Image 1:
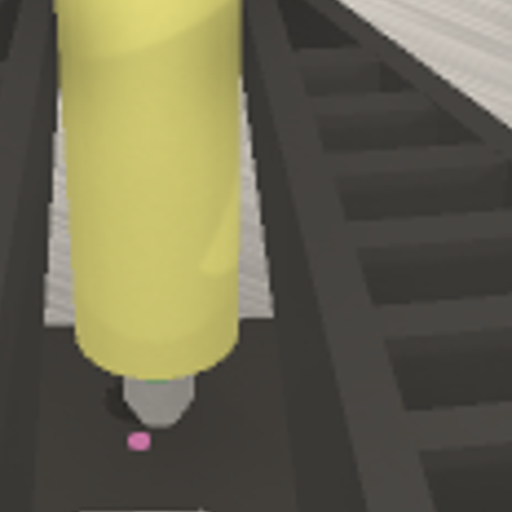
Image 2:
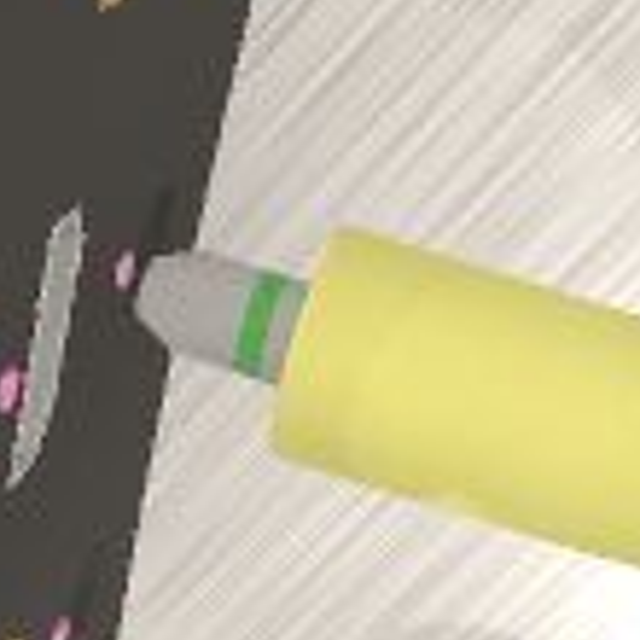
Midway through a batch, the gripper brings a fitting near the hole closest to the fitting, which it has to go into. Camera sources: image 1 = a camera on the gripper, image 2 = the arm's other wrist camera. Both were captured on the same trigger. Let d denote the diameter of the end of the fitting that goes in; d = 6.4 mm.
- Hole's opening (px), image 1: x=139, y=399
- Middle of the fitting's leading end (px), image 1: x=159, y=413
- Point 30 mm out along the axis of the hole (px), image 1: x=127, y=130
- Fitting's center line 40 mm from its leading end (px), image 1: x=148, y=30
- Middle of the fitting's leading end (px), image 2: x=147, y=287
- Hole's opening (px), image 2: x=154, y=236
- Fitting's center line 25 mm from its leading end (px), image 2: x=546, y=414
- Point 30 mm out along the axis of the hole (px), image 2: x=624, y=380
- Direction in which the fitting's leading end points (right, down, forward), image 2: [-0.95, -0.30, -0.07]
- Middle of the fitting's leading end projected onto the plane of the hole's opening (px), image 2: x=131, y=282
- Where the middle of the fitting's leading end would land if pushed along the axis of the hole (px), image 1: x=159, y=421
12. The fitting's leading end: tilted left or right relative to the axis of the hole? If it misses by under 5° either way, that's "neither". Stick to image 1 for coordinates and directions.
neither
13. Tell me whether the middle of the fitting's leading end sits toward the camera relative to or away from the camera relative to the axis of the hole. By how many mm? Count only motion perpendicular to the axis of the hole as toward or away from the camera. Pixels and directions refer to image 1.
Toward, 3.4 mm
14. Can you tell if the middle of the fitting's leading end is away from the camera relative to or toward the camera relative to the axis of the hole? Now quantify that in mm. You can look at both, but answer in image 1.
Toward, 3.4 mm
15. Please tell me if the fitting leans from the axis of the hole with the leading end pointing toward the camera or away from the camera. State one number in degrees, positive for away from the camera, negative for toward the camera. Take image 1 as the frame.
0
